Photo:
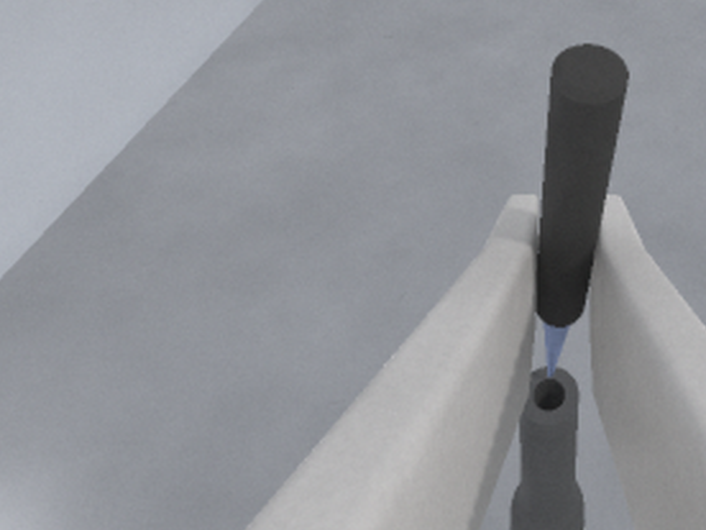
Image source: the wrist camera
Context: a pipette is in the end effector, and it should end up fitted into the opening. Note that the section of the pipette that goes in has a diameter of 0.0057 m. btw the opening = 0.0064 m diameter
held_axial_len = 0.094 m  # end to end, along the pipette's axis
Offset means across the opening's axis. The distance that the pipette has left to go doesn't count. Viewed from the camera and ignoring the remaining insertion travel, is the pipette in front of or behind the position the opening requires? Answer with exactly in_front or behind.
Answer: behind
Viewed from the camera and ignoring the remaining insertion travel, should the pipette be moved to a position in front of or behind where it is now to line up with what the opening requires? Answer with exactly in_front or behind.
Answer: in_front
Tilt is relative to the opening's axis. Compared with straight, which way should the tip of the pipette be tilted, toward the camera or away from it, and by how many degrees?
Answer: Toward the camera, 15°
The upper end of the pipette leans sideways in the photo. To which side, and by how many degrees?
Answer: Right, 2°
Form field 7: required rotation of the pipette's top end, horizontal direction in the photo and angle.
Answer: Left, 2°
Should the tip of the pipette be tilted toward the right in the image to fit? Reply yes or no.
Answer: yes
